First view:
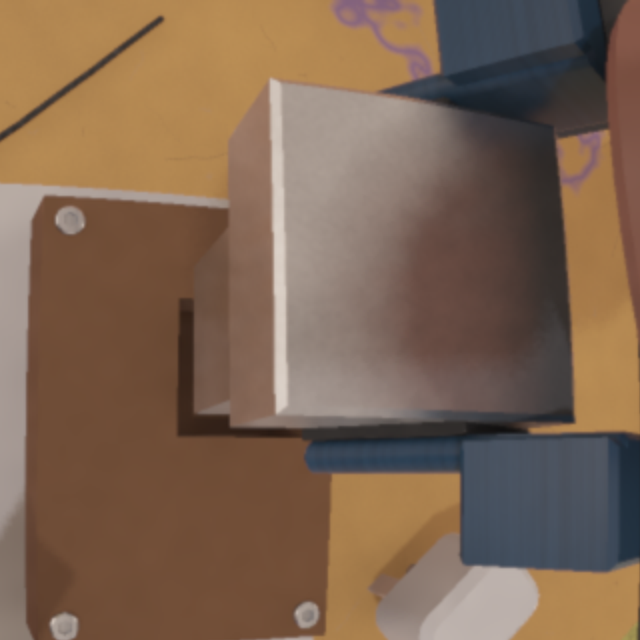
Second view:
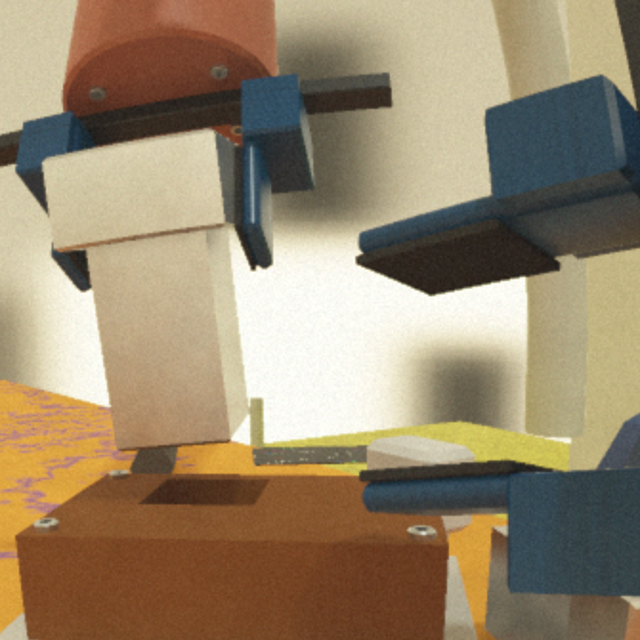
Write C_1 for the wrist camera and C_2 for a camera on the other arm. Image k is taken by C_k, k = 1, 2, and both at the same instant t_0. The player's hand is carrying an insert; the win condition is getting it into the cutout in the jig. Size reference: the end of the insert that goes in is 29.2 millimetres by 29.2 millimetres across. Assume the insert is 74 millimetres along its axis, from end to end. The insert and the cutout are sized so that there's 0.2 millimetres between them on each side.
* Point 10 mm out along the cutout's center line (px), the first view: (260, 367)
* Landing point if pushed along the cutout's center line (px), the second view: (189, 492)
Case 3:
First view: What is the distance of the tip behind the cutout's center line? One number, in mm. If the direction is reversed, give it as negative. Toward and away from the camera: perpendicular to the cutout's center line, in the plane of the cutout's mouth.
0
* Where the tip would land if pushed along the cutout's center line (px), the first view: (238, 347)
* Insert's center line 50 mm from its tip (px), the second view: (161, 243)
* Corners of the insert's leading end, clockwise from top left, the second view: (122, 451), (150, 425), (245, 417), (228, 442)
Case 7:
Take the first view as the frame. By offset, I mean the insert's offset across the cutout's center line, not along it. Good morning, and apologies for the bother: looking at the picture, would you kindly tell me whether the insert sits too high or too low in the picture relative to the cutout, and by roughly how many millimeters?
Too high, by 5 mm
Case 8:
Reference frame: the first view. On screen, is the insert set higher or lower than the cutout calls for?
higher
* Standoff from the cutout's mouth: 16 mm
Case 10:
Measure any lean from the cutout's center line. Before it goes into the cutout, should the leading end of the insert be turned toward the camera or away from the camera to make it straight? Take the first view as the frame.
toward
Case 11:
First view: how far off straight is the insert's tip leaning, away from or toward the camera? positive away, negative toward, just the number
+4°
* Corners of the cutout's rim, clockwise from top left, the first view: (179, 297), (307, 306), (304, 438), (176, 436)
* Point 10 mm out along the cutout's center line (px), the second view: (205, 454)
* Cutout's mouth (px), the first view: (243, 369)
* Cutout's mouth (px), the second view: (207, 491)
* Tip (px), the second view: (186, 433)
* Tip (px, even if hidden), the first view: (265, 342)
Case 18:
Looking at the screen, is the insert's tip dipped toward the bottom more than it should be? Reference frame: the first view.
Yes
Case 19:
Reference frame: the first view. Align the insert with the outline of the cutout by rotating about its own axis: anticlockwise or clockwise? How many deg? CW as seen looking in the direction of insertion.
0°
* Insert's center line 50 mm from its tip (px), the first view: (361, 290)
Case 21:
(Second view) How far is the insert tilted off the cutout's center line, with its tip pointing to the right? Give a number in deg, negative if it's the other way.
5
